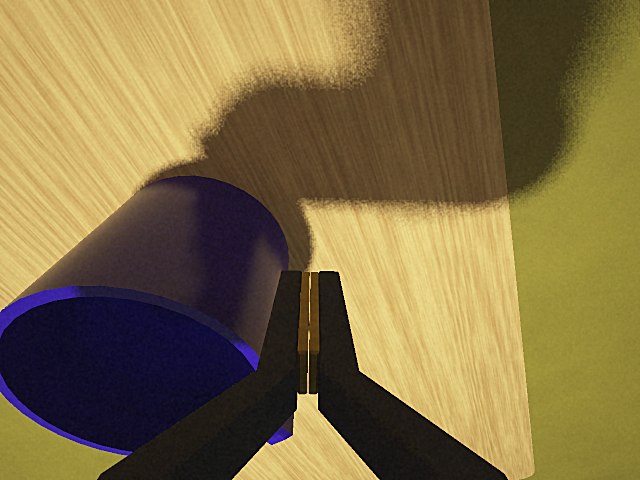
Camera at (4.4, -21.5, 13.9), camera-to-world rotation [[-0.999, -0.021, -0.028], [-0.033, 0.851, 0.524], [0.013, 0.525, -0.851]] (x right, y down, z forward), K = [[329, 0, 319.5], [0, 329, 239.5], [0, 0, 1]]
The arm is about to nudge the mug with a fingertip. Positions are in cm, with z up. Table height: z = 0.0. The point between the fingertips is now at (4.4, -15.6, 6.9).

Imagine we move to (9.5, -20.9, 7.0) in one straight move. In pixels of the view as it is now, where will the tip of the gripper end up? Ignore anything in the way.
(36, 66)

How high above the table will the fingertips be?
7.0 cm

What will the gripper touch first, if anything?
Nothing
